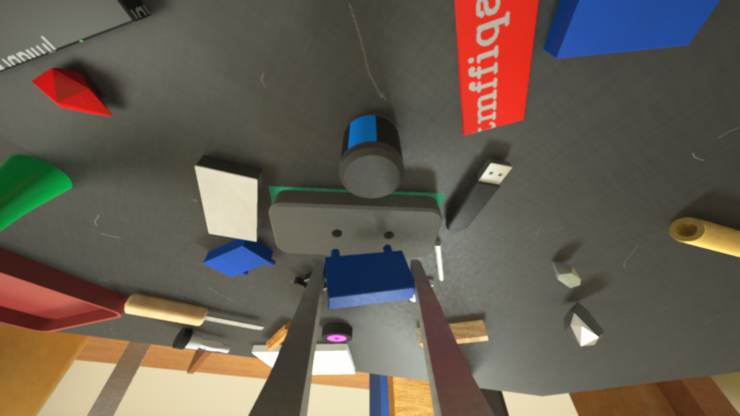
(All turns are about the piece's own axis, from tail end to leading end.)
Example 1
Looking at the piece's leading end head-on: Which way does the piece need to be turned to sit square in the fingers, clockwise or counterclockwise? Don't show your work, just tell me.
Clockwise
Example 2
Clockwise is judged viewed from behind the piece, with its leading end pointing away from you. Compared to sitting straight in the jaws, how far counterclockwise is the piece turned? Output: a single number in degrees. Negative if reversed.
-6
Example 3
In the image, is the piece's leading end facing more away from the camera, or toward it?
Away
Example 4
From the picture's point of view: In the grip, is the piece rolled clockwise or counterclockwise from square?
Clockwise
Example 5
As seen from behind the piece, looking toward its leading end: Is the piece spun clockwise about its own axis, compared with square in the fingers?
Yes
